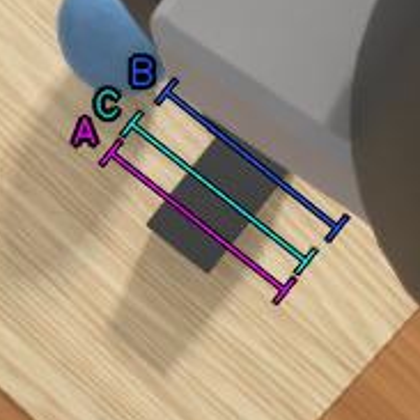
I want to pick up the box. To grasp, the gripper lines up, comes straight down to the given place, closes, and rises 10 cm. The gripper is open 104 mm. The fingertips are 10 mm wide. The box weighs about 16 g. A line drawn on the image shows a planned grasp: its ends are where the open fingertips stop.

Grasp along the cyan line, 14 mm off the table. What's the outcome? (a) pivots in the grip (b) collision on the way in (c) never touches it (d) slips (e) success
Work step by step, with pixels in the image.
Open fingertips: (131, 123) and (305, 261)
Way in: clear.
The fingers overlap it by 11 mm from their tips.
Width at the pads: 34 mm
Once gripped, the pads press on it head-on.
Weight: about 16 g
Center of mass: (226, 189), 4 mm horizontally from the middle of where it's gripped
The pads can hold that.
Answer: e
